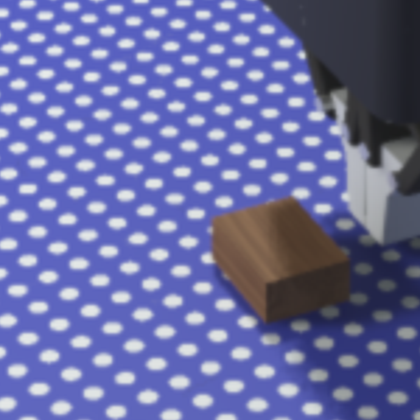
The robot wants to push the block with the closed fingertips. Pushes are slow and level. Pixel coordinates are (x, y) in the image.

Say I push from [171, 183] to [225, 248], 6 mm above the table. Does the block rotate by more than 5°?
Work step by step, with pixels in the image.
In the image, it goes mostly down.
The center of mass is at [279, 258].
The push's line passes left of the center of mass.
Pushing down, left of the center of mass, turns it counterclockwise.
Answer: Yes
